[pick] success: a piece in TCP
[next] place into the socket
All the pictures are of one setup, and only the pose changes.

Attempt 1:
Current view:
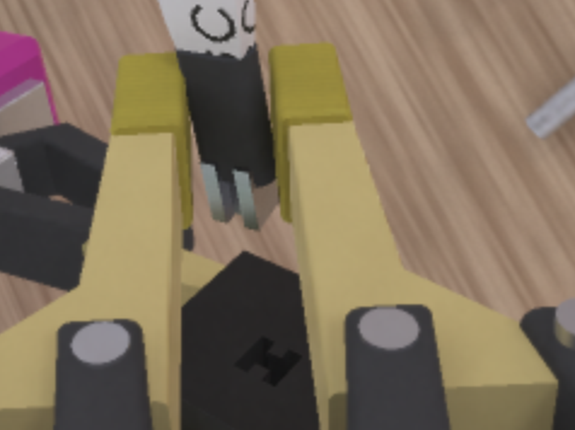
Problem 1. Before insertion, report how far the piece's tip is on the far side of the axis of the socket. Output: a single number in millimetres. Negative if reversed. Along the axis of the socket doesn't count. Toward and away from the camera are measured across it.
0.2

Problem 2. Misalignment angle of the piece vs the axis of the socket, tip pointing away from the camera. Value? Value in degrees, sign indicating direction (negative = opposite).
4

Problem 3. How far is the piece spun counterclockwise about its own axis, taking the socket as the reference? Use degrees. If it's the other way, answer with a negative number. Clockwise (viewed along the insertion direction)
8

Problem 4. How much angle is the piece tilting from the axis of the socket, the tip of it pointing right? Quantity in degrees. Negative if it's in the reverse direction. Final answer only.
6

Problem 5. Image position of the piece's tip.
(248, 209)

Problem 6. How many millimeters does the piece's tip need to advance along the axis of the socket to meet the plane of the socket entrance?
26.0 mm

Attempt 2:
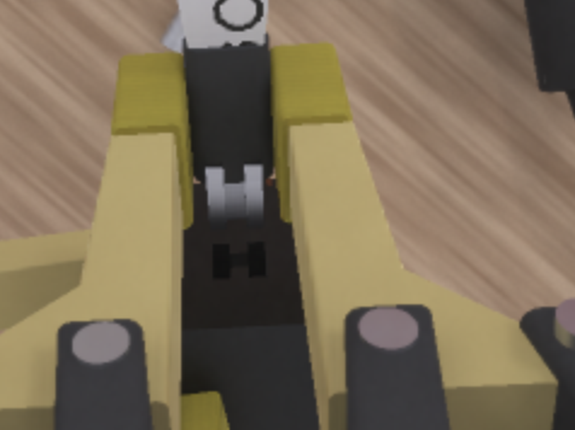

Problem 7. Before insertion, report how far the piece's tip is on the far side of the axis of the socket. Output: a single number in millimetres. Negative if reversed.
0.0

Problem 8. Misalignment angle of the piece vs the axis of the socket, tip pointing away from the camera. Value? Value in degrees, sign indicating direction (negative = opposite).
0

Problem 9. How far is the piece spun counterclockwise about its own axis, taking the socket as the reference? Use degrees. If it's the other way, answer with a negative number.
0

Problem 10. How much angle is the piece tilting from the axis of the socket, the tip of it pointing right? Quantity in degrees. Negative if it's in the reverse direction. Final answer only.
0

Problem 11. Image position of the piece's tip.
(236, 213)

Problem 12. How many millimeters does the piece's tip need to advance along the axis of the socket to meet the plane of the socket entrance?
7.5 mm

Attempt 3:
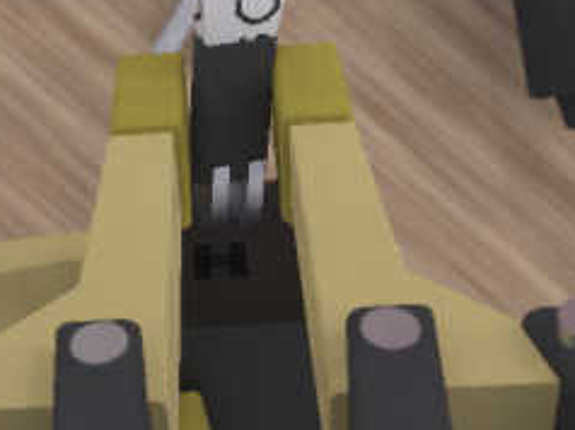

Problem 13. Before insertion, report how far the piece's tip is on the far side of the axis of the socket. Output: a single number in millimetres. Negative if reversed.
-1.0

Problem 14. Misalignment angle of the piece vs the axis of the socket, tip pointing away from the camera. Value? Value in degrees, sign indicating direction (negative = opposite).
-2

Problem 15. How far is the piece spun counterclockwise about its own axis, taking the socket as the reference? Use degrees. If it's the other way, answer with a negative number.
22

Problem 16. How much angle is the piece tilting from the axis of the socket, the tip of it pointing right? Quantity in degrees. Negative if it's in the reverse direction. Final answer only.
-6

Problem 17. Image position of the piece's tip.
(224, 215)

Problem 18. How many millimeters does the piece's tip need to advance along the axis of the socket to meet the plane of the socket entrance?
7.9 mm

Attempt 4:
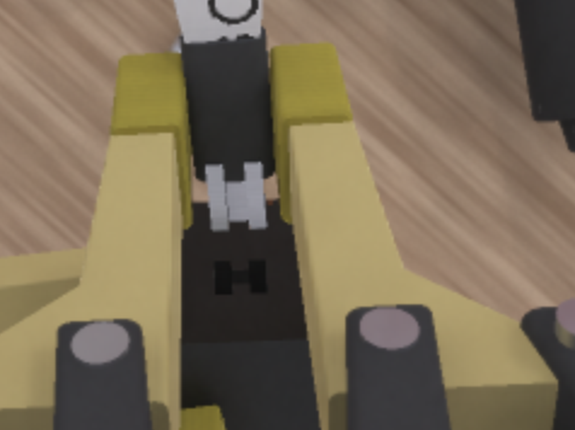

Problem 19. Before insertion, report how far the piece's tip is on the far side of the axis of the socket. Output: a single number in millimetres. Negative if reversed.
-2.3

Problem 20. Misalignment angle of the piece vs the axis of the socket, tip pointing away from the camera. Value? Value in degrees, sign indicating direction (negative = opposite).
-2

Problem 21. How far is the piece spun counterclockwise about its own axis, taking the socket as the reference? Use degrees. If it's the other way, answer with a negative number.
-2

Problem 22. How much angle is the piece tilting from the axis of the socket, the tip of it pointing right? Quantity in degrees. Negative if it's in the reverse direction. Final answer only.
3

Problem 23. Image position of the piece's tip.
(239, 215)

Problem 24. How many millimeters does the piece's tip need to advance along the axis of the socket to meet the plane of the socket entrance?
11.6 mm

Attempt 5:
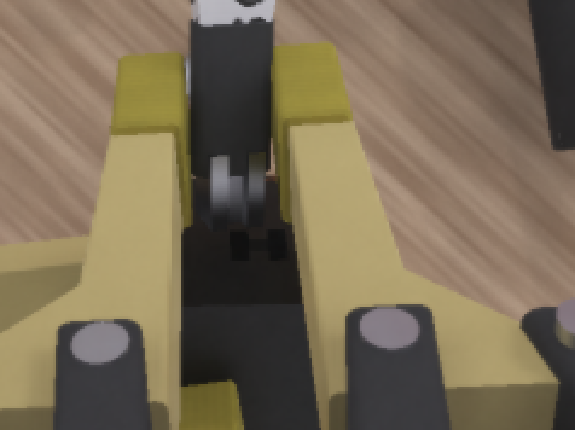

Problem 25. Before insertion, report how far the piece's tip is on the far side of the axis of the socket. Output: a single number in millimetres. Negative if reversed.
2.1

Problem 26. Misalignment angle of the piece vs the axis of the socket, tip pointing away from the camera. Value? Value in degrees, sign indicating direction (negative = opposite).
-8

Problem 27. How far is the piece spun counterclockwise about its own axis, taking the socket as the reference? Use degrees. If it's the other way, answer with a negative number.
16

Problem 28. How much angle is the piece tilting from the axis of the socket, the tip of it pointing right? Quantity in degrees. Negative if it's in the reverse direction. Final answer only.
-2

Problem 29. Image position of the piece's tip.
(228, 219)

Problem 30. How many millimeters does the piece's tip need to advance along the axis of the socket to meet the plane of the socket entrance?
2.4 mm

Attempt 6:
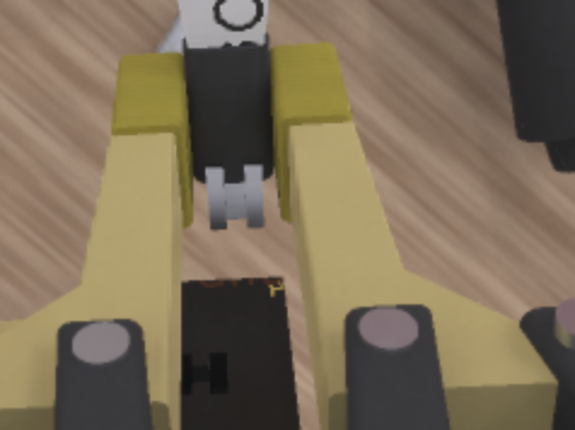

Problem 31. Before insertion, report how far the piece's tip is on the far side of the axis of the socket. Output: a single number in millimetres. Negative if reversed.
8.1

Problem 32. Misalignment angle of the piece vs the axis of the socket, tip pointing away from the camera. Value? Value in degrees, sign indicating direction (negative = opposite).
-2

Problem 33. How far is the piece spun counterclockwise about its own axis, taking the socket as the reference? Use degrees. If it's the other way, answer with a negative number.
0

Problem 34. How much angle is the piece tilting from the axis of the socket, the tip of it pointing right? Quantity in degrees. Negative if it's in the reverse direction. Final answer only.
1

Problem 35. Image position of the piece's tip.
(236, 213)

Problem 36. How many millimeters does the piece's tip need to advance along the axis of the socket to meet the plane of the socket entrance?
19.4 mm

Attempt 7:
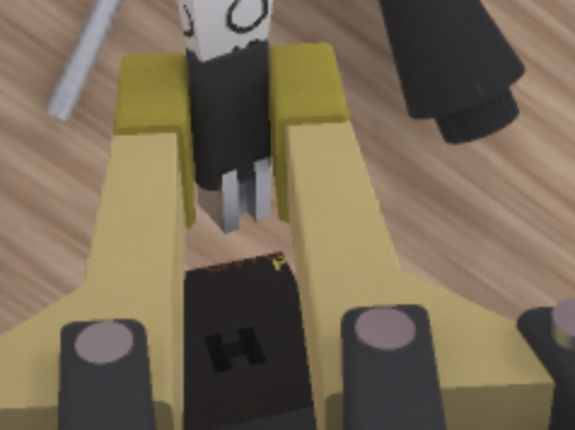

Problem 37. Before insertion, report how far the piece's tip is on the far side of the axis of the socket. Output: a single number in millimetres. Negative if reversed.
3.2

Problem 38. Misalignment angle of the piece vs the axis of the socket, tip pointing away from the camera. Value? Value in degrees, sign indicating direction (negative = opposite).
3

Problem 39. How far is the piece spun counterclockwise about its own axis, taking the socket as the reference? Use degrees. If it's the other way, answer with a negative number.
16

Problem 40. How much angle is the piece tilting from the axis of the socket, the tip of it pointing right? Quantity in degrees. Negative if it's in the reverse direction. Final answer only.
-1

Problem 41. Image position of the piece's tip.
(234, 211)

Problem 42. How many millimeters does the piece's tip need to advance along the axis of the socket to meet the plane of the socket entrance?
20.4 mm

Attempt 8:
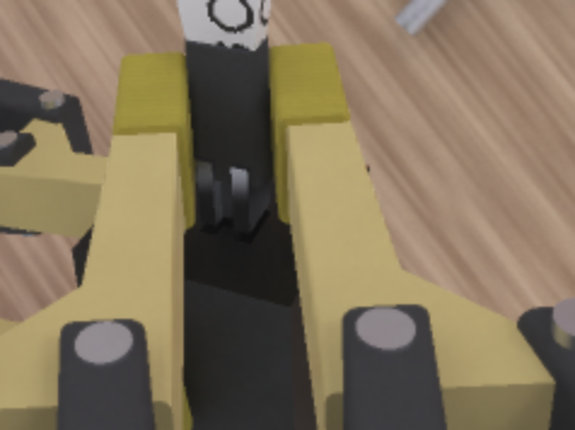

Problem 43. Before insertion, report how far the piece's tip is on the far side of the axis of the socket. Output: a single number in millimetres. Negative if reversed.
0.1

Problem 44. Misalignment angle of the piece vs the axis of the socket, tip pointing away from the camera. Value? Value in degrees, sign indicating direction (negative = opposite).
0

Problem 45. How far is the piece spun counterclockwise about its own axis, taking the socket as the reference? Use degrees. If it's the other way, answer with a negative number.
0

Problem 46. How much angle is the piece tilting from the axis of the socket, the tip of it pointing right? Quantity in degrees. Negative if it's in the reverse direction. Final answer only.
0

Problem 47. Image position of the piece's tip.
(235, 213)

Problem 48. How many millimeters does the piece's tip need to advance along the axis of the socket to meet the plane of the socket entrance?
1.1 mm
